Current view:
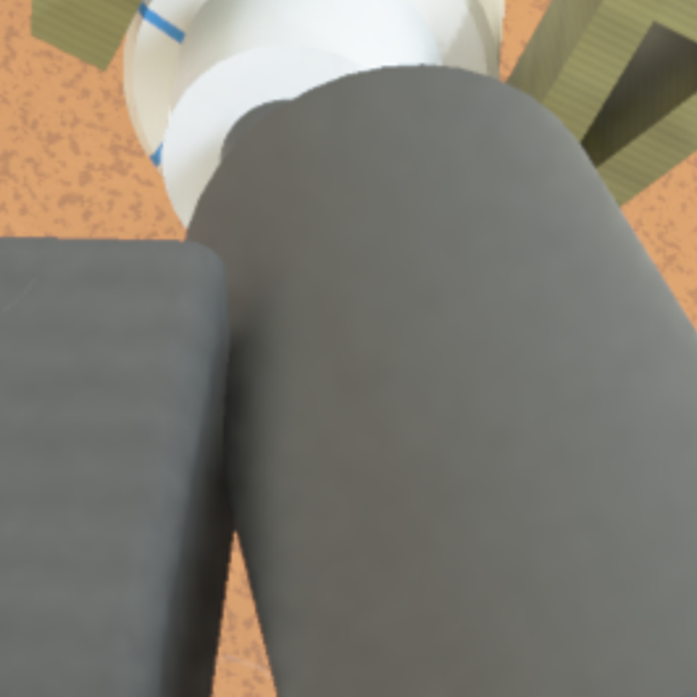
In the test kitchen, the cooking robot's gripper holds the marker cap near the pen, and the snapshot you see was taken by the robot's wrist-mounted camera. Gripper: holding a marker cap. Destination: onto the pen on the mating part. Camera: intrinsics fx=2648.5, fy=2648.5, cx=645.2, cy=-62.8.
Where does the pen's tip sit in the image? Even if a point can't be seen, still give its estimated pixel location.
(277, 226)

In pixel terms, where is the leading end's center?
(397, 263)

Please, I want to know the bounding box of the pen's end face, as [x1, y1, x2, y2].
[231, 185, 322, 267]

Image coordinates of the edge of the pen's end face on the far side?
(270, 266)

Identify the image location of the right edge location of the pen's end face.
(322, 234)

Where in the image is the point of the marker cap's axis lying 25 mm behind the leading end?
(537, 591)

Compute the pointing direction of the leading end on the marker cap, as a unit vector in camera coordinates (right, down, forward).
[-0.27, -0.33, 0.90]

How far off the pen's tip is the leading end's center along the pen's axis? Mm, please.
11.0 mm

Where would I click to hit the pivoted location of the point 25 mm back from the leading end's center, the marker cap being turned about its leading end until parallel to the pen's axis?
(354, 600)

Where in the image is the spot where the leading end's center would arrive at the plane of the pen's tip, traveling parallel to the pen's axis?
(411, 156)

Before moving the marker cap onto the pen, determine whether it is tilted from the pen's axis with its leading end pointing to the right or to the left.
Left

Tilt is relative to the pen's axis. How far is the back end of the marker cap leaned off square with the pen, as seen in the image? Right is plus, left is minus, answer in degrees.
14°

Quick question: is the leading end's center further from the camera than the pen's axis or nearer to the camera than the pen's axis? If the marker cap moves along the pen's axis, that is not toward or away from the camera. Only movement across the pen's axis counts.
Nearer

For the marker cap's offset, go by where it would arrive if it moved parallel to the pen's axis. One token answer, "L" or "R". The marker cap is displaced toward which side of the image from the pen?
R

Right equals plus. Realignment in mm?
-5.5 mm
